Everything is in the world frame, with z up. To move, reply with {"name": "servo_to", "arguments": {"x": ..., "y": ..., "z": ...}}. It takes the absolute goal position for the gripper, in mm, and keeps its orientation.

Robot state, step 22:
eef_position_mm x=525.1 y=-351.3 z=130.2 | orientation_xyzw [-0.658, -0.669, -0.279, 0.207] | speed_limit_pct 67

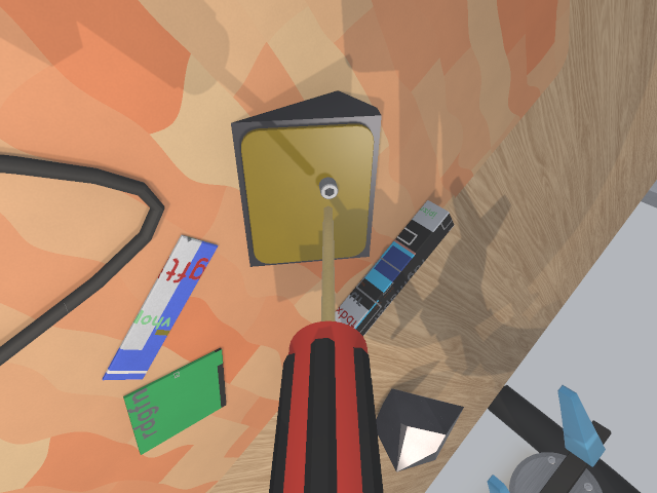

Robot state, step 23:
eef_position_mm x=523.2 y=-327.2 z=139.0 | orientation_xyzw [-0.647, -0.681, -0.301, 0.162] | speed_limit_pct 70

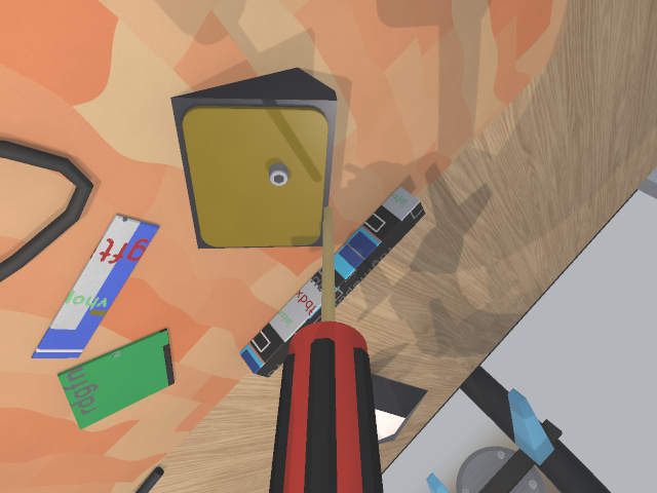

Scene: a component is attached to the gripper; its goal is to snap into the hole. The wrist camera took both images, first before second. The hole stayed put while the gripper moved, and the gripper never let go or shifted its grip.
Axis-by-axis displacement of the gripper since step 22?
x=-1.9 y=24.1 z=8.8
